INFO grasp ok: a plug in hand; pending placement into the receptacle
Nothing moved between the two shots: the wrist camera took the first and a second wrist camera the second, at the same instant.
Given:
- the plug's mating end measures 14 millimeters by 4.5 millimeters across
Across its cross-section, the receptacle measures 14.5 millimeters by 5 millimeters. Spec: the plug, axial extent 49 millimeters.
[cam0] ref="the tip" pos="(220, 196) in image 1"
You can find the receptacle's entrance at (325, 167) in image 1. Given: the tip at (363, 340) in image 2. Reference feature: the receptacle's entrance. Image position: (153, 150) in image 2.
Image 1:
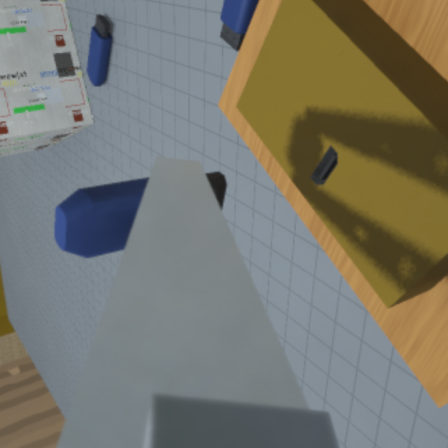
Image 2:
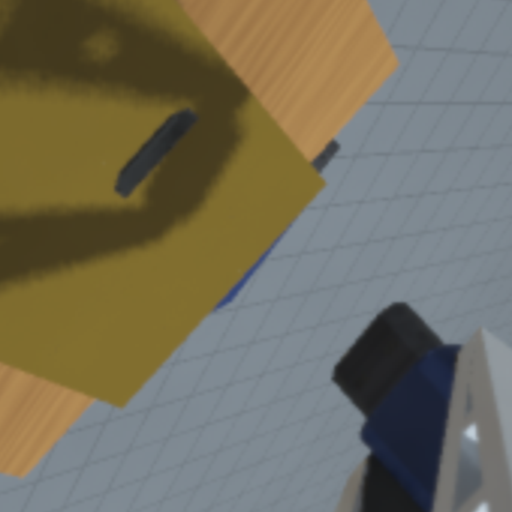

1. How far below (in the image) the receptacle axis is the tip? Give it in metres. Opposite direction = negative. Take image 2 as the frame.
-0.0002
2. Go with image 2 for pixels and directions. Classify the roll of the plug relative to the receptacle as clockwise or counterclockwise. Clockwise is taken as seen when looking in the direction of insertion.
counterclockwise
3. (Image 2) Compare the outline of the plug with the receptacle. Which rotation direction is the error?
Counterclockwise
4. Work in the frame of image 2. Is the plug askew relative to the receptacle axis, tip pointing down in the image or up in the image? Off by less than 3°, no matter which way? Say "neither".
up
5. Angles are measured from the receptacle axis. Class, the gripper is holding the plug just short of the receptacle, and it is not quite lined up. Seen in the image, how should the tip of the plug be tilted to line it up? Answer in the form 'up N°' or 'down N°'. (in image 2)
down 5°
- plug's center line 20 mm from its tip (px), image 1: (161, 208)
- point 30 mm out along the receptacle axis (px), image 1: (250, 187)
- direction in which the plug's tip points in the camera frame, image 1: [0.83, -0.17, 0.53]
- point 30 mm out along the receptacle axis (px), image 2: (304, 288)
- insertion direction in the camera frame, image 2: [-0.72, -0.66, 0.24]
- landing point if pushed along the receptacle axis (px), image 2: (154, 149)
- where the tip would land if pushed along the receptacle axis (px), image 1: (325, 168)
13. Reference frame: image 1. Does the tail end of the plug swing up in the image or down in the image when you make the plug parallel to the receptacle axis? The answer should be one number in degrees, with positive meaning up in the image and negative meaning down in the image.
-3
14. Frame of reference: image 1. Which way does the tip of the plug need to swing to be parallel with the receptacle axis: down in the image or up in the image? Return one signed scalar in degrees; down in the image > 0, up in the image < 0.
-3
